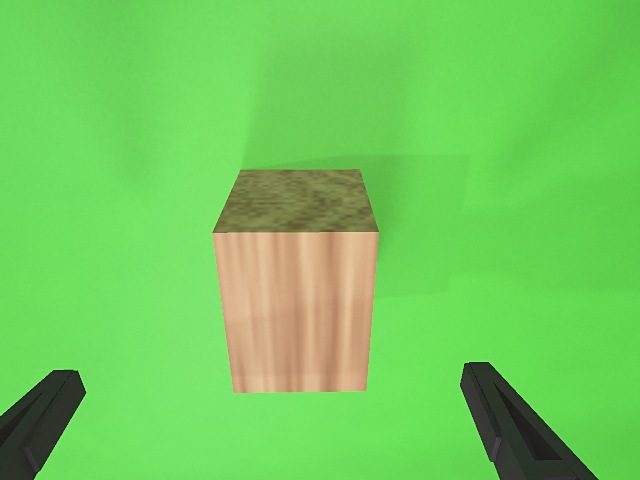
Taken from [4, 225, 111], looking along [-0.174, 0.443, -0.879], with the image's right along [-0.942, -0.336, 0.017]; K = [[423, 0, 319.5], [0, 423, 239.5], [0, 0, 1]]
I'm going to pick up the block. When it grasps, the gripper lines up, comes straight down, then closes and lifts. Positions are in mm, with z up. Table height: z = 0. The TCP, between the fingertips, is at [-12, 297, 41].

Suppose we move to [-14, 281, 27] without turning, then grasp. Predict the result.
It's held firmly, and lifts cleanly.

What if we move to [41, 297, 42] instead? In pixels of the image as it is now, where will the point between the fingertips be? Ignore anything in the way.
[22, 320]

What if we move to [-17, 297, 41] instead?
[294, 382]

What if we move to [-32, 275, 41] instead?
[393, 329]
